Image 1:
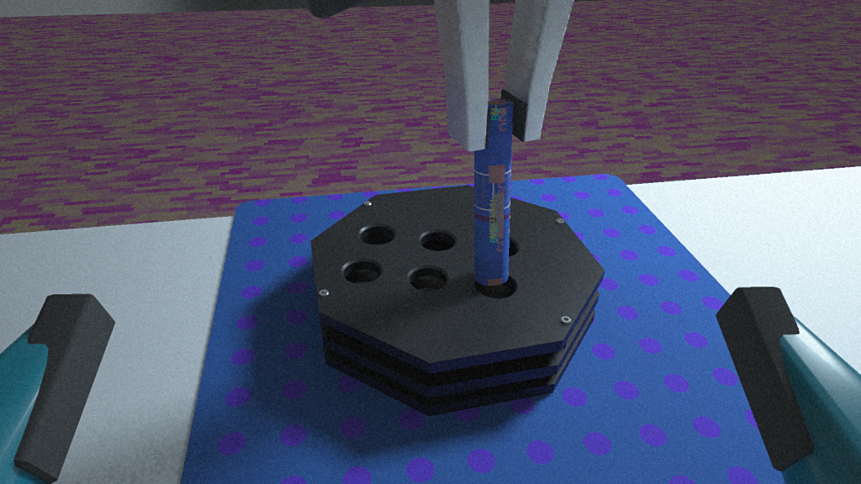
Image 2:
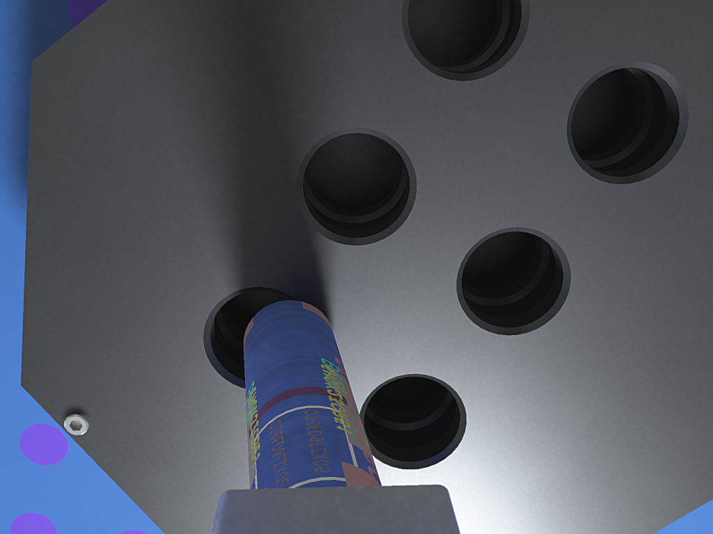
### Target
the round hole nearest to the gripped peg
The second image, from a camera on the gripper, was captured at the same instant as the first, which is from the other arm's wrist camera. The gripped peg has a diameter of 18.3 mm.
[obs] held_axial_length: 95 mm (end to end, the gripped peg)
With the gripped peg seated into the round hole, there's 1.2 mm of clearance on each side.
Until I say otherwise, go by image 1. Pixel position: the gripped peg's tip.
(491,276)

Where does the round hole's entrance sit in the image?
(496,284)

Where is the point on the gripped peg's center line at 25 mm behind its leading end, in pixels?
(491,236)

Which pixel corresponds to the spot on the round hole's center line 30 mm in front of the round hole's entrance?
(500,238)

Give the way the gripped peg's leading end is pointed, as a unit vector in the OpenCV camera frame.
[0.04, 0.89, 0.46]

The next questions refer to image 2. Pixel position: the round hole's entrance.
(260,340)

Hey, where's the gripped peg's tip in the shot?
(289,342)

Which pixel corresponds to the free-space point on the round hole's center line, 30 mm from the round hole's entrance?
(245,412)

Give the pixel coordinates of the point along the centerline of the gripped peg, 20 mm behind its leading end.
(297,387)

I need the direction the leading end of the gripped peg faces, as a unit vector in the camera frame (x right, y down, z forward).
[-0.15, -0.31, 0.94]

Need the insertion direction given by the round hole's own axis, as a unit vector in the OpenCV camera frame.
[-0.03, -0.32, 0.95]

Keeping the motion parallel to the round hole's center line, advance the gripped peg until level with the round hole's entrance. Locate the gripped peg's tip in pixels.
(289,339)

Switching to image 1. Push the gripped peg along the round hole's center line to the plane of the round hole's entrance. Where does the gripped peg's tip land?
(490,278)

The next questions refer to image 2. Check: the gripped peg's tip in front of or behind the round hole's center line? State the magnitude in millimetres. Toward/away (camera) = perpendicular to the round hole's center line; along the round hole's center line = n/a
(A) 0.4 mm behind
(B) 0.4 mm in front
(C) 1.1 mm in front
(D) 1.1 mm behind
C

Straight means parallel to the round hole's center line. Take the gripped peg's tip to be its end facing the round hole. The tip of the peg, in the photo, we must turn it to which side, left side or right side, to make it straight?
right

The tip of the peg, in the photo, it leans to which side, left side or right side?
left

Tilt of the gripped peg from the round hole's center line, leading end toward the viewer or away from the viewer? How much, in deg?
1 deg away

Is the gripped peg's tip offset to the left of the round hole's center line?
no

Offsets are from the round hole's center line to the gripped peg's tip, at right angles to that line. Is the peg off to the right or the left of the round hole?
It's off to the right.
